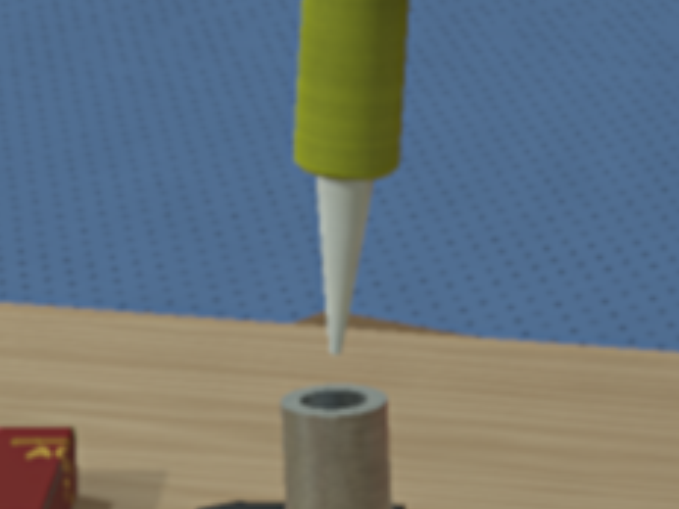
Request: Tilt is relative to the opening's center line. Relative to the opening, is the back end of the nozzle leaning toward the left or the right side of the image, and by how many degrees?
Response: Toward the right side, 6 degrees
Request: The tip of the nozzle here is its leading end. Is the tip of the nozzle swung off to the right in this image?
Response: No.
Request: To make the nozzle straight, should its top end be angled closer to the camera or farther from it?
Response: It should be angled farther from the camera.
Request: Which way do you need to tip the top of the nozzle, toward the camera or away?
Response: away
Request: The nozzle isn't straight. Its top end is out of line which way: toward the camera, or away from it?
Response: toward
